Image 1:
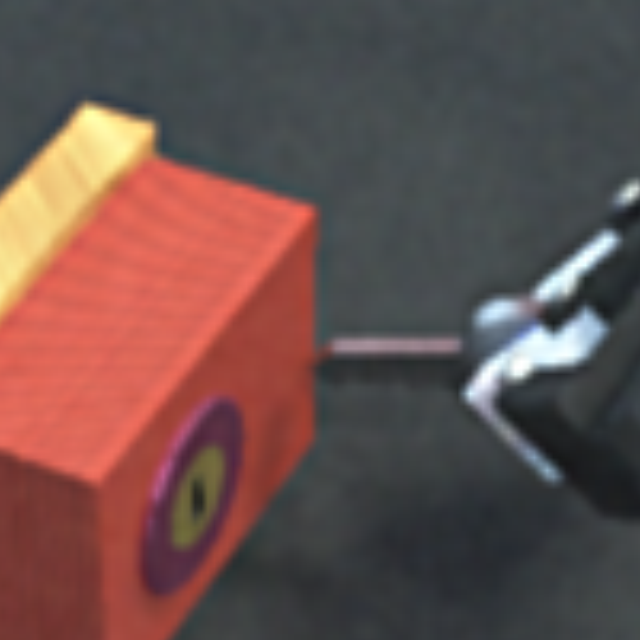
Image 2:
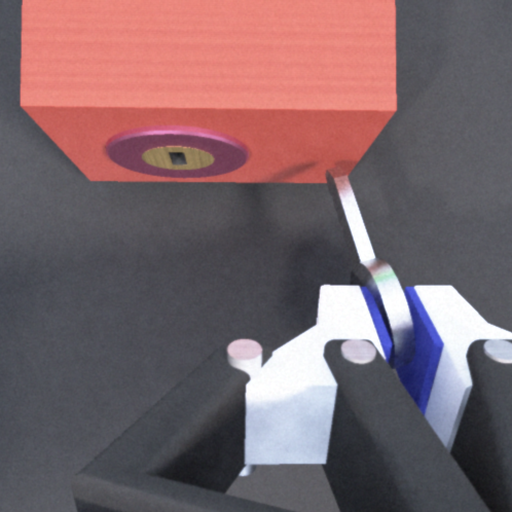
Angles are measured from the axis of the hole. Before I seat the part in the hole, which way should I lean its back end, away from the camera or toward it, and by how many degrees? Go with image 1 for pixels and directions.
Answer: Toward the camera, by 4.1 degrees.
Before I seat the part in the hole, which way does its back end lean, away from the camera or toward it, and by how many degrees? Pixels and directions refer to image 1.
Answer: Away from the camera, by 4.1 degrees.
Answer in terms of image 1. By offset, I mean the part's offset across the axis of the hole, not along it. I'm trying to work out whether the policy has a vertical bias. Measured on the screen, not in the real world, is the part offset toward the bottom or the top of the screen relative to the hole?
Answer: Top
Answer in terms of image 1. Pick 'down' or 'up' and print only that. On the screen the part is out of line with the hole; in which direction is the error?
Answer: up
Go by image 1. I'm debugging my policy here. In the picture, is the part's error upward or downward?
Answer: Upward
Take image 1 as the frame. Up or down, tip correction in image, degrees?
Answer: Up 17.4°
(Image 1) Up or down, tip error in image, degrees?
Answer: Down 17.4°
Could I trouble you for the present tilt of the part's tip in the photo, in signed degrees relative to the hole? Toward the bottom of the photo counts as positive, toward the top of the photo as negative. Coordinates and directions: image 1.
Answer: +17.4°
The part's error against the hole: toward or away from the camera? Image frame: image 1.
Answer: Away
